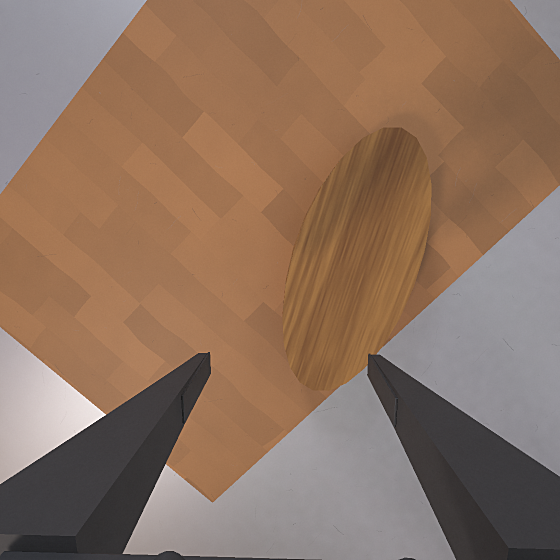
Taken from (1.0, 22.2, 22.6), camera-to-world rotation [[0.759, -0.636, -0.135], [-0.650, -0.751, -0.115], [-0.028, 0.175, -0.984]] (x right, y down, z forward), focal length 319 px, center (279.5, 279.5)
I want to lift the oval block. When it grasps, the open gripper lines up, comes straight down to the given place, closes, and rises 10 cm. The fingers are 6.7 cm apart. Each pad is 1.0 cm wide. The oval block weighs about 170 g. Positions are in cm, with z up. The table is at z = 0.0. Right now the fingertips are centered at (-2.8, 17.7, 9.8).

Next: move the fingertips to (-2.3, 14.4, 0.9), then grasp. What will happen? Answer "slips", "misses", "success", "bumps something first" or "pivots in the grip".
bumps something first

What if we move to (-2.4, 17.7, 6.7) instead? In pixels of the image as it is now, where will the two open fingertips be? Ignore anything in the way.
(230, 332) and (358, 333)

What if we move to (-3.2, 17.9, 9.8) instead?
(201, 364) and (358, 366)

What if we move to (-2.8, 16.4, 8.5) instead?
(236, 371) and (378, 373)

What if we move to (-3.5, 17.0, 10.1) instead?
(208, 387) and (366, 390)
